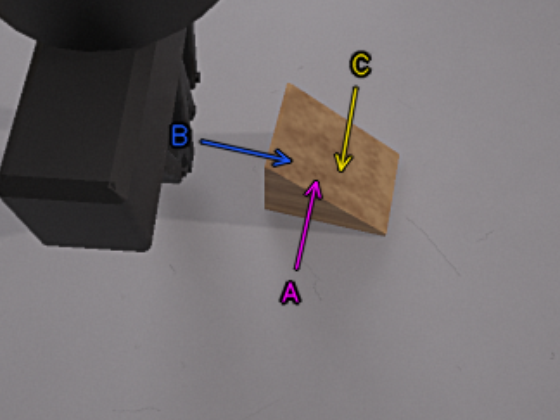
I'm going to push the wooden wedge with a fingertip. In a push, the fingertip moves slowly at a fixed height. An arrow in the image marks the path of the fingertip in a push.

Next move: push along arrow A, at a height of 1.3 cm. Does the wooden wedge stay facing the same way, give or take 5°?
Yes

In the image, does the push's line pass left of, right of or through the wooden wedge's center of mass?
Through it

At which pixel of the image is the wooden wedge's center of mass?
(318, 164)

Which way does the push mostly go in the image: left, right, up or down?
up

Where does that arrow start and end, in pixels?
From (296, 268) to (316, 182)
